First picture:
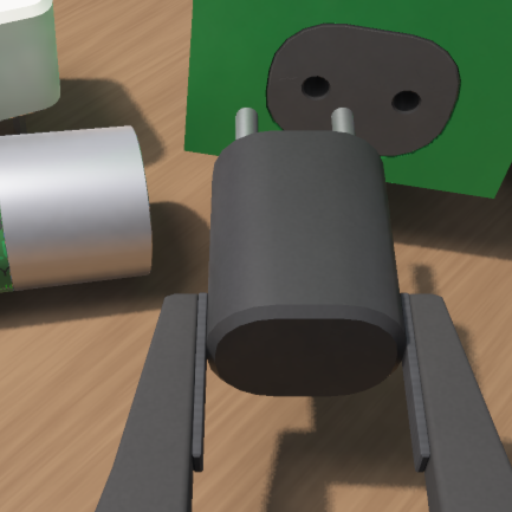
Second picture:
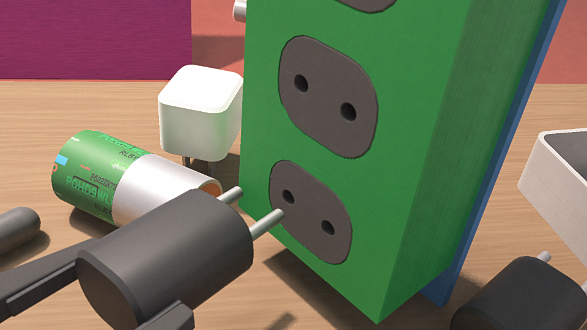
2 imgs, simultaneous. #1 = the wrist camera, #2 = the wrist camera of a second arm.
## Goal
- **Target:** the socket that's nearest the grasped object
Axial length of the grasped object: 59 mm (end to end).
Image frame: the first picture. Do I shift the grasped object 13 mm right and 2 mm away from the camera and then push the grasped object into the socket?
Not yet. Swing the grasped object's back end 6° left, pivoting on its leading end. Turn it 6° clockwise, as seen from its back end. Then make that move, and slide it straight in.
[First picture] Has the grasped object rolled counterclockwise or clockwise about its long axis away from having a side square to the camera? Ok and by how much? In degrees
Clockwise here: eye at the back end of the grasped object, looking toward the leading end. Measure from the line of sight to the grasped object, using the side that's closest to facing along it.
clockwise, 4°
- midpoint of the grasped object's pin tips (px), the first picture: (294, 114)
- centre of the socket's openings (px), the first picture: (361, 95)
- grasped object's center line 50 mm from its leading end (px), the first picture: (303, 313)
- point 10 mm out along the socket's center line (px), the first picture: (359, 127)
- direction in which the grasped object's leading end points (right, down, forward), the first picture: [0.00, -0.81, 0.58]
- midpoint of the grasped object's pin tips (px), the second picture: (259, 202)
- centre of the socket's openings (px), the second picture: (307, 212)
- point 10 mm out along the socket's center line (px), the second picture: (285, 225)
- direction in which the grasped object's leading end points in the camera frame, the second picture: [0.66, -0.41, 0.64]
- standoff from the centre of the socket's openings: 9 mm
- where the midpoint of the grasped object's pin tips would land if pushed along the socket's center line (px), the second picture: (280, 191)
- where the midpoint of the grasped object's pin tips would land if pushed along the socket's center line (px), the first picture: (297, 84)
